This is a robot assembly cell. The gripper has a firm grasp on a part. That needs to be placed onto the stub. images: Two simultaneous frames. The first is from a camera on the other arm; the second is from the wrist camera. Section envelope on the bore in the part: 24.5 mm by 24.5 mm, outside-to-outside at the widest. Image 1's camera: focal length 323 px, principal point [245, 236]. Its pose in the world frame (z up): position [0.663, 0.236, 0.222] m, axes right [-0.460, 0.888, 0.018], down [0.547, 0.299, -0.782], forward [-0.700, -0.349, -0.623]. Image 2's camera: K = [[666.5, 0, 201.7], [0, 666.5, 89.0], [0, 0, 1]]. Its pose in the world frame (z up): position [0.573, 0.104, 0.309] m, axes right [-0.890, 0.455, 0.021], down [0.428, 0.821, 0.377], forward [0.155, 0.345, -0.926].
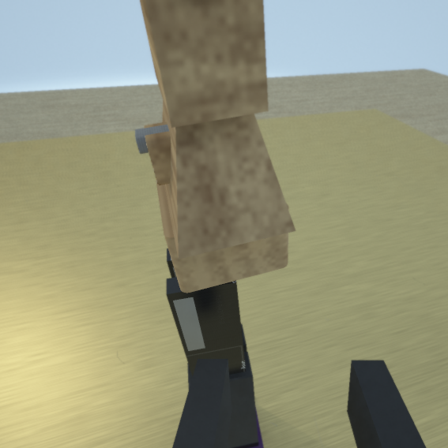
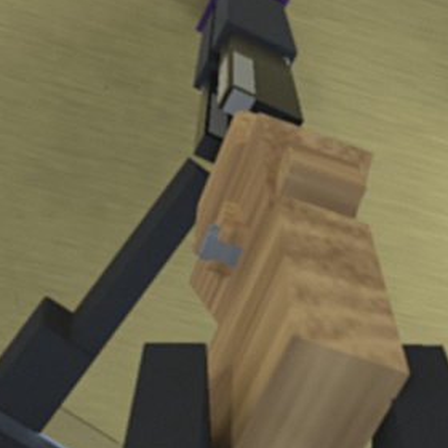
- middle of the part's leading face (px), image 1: [224, 245]
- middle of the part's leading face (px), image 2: [273, 180]
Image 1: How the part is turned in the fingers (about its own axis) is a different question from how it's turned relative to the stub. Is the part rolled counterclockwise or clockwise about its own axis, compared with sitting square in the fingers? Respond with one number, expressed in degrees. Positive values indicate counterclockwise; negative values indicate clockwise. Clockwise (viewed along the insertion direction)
-21.9
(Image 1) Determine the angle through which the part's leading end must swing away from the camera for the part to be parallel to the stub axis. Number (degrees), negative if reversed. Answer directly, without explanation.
0.0
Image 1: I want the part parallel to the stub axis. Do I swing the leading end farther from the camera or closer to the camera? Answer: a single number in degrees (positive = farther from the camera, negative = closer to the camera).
0.0
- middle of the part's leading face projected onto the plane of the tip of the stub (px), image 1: [227, 267]
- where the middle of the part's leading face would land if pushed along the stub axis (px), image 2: [271, 163]
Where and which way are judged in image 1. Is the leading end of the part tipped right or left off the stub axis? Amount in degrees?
0.9° right
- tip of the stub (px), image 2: [247, 138]
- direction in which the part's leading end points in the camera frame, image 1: [0.07, 0.77, 0.63]
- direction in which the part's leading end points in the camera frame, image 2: [0.06, -0.34, 0.94]
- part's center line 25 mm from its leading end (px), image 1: [214, 178]
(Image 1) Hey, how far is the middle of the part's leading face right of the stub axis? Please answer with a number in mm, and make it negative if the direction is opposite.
9
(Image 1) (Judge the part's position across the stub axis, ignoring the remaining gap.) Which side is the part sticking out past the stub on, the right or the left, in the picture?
right
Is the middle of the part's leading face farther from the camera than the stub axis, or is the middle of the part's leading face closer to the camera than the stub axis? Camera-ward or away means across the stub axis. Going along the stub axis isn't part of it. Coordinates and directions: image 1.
closer
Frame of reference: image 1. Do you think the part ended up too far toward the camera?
Yes
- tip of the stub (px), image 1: [199, 264]
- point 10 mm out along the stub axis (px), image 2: [248, 154]
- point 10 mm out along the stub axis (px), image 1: [195, 242]
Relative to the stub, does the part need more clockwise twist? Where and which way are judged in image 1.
Yes.
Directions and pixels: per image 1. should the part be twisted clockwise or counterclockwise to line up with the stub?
clockwise
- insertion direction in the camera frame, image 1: [0.05, 0.77, 0.63]
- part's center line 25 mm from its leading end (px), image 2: [277, 231]
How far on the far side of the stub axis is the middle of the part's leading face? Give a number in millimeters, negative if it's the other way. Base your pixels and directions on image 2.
8
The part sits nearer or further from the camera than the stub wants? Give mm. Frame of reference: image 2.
Further, 8 mm.
